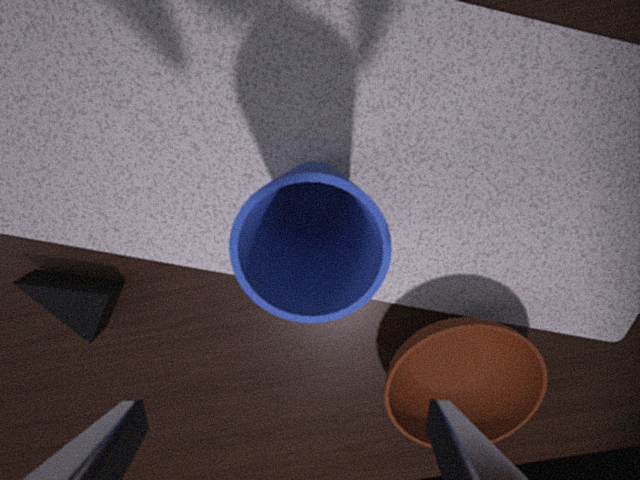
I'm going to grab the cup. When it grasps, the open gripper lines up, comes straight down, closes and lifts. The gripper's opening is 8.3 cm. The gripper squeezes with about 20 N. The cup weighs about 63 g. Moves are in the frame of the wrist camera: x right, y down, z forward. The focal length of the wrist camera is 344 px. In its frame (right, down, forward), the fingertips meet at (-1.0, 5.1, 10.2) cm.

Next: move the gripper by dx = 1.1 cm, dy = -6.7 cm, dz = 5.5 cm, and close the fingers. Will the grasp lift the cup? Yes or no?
Yes

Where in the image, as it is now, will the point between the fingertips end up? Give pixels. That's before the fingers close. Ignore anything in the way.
(322, 205)

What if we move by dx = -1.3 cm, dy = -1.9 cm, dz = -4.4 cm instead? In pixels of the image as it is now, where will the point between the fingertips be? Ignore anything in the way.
(187, 430)

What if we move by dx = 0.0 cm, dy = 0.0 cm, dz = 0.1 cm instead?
(287, 411)

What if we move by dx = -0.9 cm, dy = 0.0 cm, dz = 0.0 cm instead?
(258, 413)

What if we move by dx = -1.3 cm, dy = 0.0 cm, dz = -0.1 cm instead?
(243, 414)

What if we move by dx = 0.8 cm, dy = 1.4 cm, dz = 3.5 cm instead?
(315, 405)
